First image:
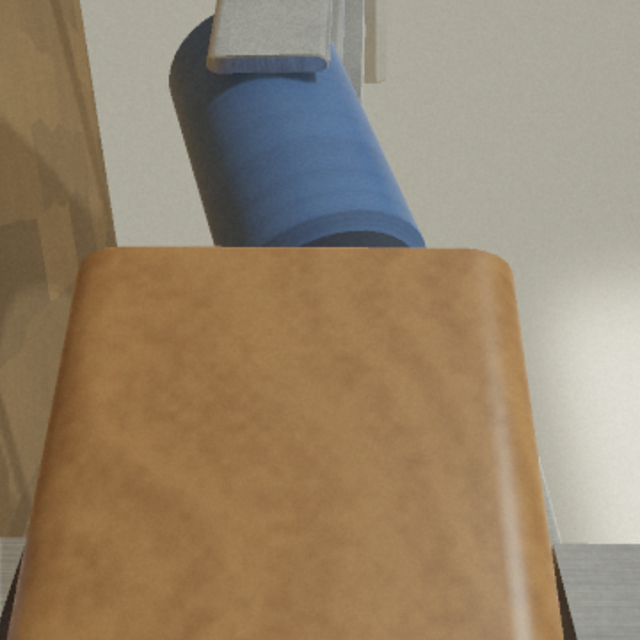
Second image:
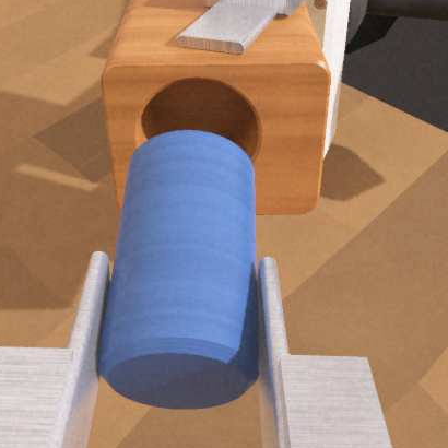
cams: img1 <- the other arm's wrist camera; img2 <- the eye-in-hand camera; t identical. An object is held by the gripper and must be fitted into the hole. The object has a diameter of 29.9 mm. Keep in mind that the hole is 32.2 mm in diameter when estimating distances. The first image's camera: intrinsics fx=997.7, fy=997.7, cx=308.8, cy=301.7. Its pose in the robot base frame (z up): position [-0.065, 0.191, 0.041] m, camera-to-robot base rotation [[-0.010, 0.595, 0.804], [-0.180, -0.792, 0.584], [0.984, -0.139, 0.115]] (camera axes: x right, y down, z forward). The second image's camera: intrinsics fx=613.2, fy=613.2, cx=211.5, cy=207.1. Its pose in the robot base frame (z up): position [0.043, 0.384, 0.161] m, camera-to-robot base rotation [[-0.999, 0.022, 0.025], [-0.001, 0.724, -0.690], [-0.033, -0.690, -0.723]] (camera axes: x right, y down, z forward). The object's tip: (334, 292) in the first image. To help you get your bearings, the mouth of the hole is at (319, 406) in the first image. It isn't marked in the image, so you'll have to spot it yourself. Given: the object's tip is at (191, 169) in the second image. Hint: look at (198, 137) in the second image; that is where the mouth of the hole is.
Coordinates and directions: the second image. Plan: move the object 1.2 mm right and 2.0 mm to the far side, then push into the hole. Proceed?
No. Swing the object's tail end 16° to the near side, pivoting on its tip. Then make that move, and slide it straight in.
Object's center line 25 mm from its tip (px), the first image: (290, 175)
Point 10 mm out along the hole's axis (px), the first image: (319, 344)
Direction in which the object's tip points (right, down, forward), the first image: [0.27, 0.76, -0.60]
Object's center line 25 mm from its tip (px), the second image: (186, 256)
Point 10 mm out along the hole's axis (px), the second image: (197, 156)
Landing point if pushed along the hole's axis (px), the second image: (194, 130)
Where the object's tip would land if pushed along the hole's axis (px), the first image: (334, 410)
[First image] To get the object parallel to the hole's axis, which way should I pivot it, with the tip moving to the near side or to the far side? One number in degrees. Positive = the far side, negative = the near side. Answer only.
1
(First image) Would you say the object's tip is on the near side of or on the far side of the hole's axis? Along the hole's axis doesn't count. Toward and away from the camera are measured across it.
Far side
